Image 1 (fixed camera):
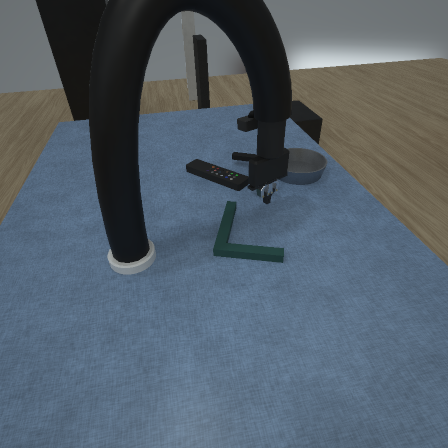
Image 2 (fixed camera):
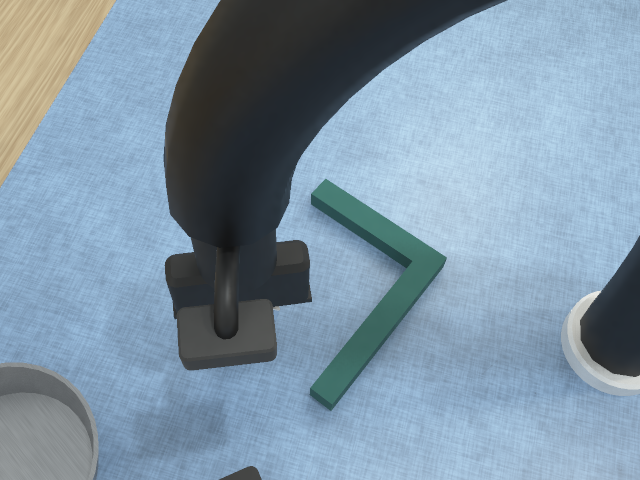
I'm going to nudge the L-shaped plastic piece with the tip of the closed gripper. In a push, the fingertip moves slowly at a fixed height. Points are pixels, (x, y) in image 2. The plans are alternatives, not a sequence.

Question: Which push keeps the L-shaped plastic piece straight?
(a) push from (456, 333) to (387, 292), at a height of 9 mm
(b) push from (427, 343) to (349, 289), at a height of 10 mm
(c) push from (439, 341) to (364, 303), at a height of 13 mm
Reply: (a)

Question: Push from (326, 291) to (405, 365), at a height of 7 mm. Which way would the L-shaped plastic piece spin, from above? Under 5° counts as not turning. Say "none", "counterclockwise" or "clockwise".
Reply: counterclockwise

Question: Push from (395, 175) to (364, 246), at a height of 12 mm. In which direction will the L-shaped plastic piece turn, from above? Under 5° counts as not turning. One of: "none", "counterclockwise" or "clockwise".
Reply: counterclockwise

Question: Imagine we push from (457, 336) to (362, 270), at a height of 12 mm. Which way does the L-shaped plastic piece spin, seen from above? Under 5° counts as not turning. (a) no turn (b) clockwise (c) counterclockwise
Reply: a

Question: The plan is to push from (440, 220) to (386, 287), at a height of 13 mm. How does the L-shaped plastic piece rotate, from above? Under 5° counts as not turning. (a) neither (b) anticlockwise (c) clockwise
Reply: c

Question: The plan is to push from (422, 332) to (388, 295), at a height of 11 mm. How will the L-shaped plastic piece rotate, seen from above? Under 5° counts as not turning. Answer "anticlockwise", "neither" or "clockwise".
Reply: neither

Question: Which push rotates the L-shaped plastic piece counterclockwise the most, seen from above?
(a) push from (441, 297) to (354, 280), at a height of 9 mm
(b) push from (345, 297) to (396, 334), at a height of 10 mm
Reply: (b)
